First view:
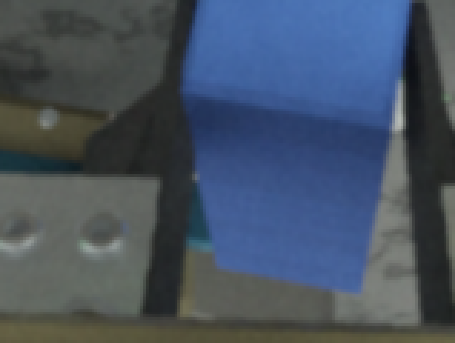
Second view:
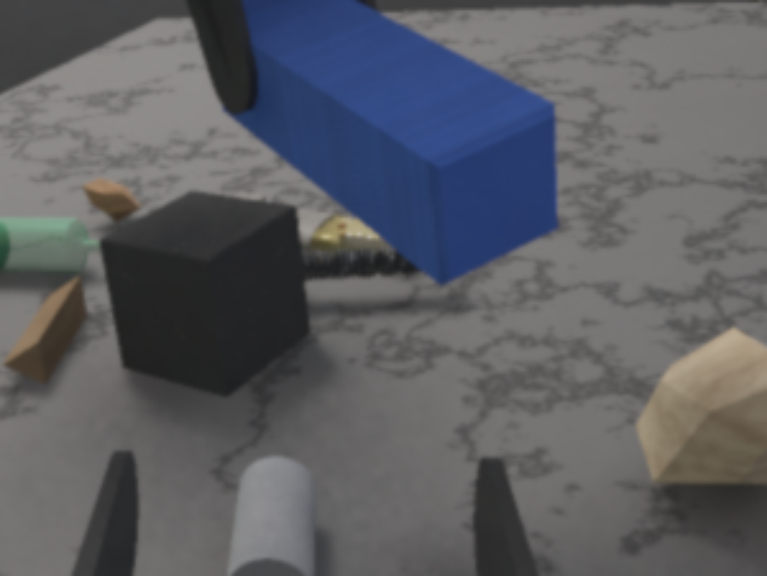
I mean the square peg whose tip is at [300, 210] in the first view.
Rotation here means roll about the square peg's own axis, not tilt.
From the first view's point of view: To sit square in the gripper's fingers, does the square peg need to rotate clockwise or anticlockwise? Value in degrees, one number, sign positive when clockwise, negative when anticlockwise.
-9
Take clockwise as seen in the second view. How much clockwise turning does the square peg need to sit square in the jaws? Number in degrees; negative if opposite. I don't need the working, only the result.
9
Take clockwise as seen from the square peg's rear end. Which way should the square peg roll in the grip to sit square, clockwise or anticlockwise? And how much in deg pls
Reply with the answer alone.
9° anticlockwise
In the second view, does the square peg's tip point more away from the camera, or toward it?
Toward
